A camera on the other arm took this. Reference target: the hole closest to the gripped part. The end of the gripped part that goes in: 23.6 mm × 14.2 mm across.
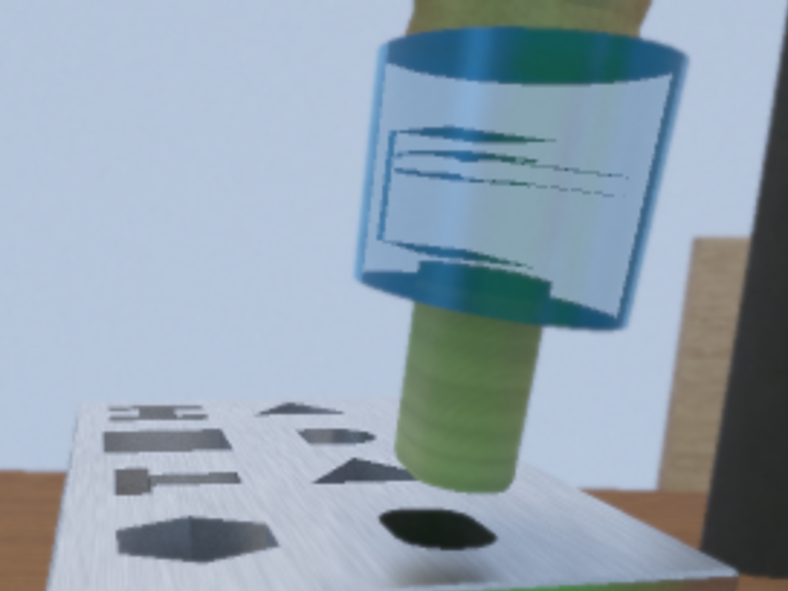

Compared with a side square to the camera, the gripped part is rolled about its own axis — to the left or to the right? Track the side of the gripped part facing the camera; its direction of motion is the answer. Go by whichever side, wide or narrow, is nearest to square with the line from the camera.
right

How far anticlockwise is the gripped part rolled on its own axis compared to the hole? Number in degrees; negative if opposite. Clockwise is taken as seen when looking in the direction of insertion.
0

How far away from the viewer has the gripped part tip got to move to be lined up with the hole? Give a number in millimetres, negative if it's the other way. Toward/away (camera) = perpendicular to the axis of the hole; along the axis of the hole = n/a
-1

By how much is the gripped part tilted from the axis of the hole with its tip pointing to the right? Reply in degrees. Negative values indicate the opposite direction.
-6

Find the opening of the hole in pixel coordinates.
(435, 527)

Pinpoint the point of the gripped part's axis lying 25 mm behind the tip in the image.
(481, 280)

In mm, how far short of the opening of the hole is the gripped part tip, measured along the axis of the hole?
8 mm

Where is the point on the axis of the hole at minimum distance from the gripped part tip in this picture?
(438, 472)

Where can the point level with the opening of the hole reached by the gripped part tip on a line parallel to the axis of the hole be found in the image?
(447, 525)
